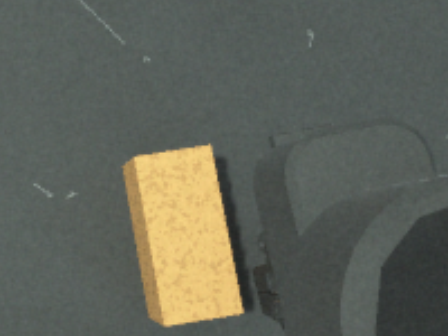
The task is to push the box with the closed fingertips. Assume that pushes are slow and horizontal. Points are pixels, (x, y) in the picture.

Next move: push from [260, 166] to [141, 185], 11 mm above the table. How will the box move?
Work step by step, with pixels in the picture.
In the picture, it goes mostly left.
The center of mass is at [178, 234]. Projected to the push's height, it's at [174, 235].
The push's line passes above the center of mass.
Pushing left, above the center of mass, turns it counterclockwise.
Answer: It slides, and turns counterclockwise by about 30° (seen from above).
